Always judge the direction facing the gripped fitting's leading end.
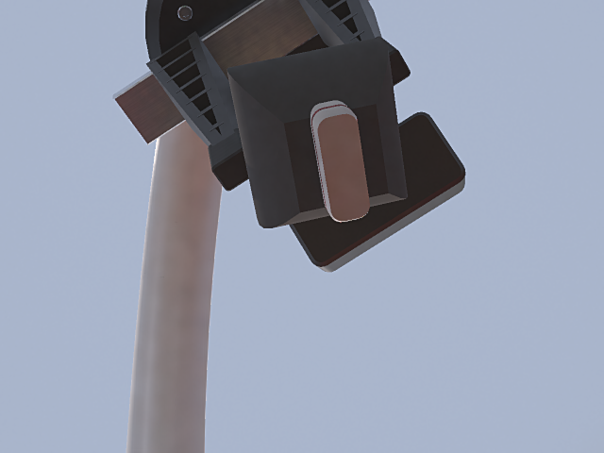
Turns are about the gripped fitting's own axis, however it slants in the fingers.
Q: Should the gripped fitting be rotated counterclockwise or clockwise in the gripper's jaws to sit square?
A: Counterclockwise
